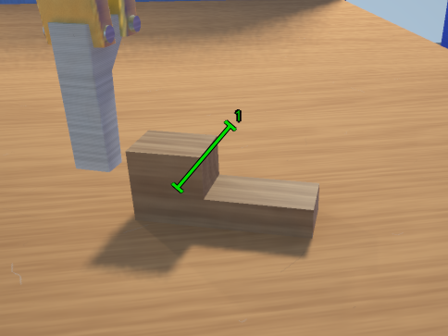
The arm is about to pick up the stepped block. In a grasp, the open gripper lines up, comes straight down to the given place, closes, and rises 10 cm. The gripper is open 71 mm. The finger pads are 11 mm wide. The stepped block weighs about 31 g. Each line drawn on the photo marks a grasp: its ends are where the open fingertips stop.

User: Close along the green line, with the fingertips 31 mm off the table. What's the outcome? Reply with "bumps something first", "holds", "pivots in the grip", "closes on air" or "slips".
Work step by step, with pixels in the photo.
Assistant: Open fingertips: (177, 187) and (230, 125)
Way in: clear.
The fingers overlap it by 5 mm from their tips.
Width at the pads: 25 mm
Once gripped, the pads press on it head-on.
Weight: about 31 g
Center of mass: (208, 187), 1 mm horizontally from the middle of where it's gripped
The pads can hold that.
Answer: holds
